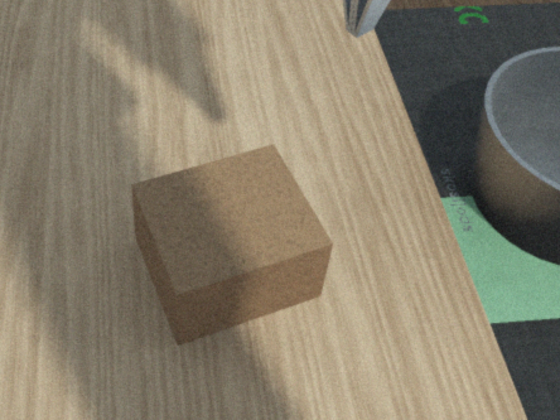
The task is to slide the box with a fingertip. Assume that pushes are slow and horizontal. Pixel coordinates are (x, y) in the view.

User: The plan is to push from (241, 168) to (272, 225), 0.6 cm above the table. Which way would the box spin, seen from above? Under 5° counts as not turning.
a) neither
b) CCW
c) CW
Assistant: c
